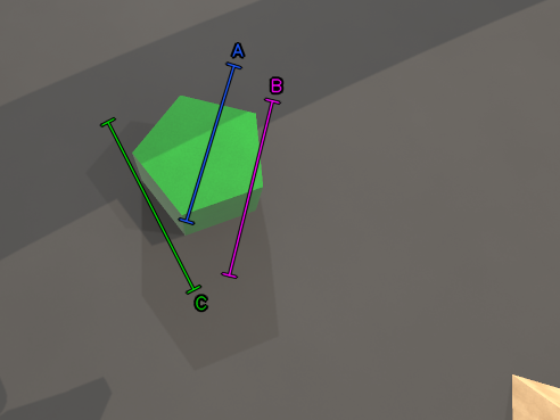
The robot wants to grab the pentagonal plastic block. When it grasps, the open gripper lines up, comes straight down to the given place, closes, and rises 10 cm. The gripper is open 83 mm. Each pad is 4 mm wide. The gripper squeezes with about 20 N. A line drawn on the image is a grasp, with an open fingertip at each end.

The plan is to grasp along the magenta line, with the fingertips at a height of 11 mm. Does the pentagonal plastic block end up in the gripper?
No
